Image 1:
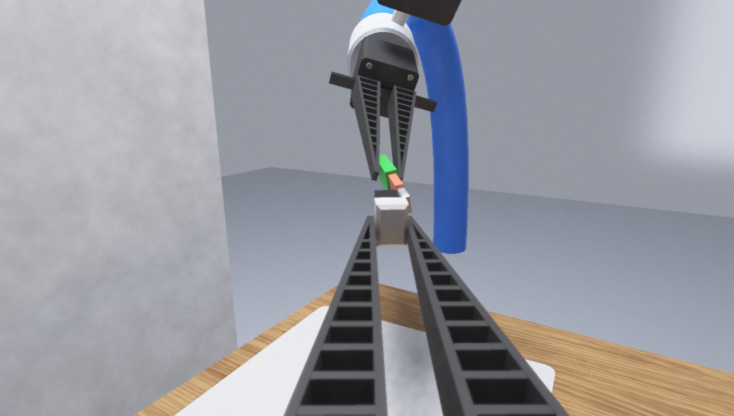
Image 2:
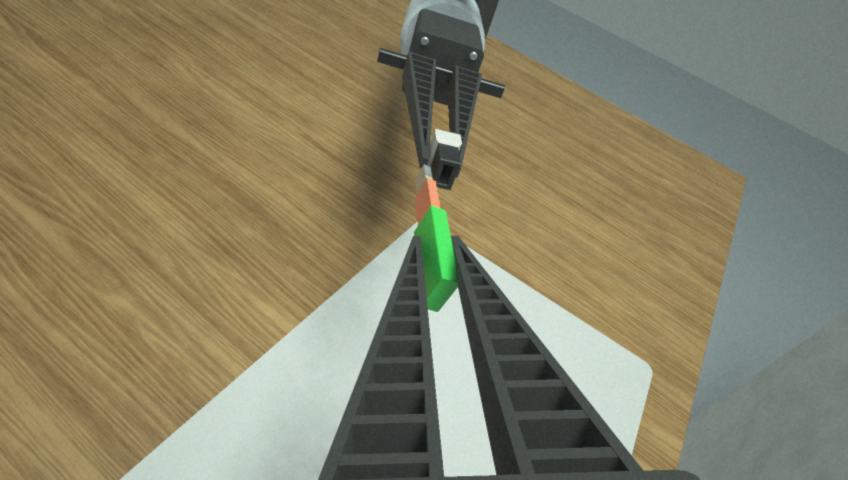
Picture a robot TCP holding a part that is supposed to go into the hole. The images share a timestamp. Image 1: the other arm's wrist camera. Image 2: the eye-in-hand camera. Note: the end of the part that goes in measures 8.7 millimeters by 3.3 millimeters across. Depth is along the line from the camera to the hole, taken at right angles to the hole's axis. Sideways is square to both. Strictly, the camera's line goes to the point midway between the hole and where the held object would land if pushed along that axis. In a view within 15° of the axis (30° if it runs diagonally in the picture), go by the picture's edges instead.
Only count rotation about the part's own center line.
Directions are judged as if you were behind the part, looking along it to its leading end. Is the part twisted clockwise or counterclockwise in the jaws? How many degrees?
27° clockwise
